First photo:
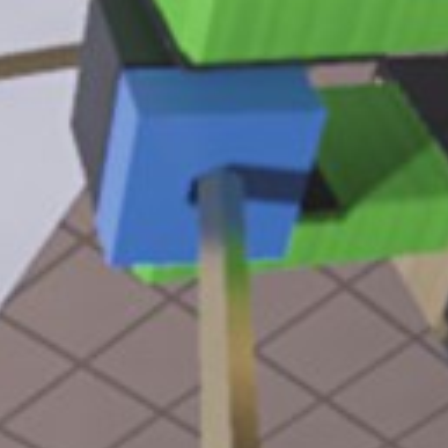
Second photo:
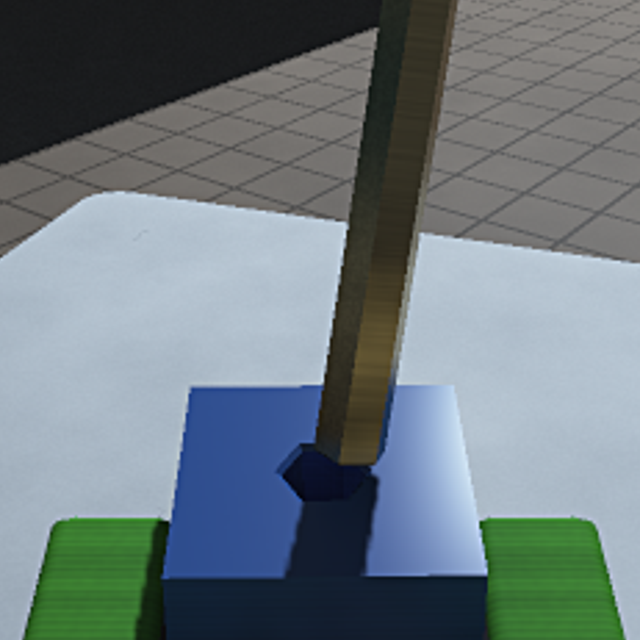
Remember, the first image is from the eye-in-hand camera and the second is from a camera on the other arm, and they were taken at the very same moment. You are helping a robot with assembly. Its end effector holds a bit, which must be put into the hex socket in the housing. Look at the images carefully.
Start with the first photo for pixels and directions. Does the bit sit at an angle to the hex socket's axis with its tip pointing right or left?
right
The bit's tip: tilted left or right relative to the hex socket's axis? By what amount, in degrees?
10 deg right
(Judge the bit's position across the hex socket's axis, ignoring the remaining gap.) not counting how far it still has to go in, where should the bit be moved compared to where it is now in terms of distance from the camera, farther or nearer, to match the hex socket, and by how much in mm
farther, 1.6 mm
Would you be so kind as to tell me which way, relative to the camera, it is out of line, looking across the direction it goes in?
Toward the camera
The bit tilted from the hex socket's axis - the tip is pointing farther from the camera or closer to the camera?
farther
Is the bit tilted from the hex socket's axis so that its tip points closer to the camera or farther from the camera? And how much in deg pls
15 deg farther
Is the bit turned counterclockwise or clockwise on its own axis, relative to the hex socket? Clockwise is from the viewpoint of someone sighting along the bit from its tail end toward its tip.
counterclockwise
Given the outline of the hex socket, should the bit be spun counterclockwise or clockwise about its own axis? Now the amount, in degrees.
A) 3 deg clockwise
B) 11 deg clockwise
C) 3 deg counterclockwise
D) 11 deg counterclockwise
B
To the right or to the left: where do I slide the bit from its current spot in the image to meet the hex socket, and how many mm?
To the left, 0.6 mm
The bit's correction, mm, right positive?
-0.6 mm
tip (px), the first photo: (220, 187)
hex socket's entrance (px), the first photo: (215, 191)
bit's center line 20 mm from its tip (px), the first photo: (225, 310)
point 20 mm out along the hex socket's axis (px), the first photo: (271, 340)
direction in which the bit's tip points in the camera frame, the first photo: [0.00, -0.48, 0.88]
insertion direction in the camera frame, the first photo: [-0.24, -0.62, 0.74]
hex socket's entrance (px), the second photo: (323, 470)
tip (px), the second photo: (348, 453)
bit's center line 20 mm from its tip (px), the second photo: (394, 166)
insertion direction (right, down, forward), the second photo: [0.00, 0.92, 0.40]
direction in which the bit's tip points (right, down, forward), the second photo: [-0.15, 0.98, 0.14]
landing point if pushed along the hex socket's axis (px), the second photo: (348, 469)
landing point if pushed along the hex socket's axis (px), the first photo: (217, 178)
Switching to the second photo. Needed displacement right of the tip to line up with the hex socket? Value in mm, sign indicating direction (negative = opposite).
-1.7
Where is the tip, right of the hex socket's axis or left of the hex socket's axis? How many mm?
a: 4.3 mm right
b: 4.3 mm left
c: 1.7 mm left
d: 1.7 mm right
d
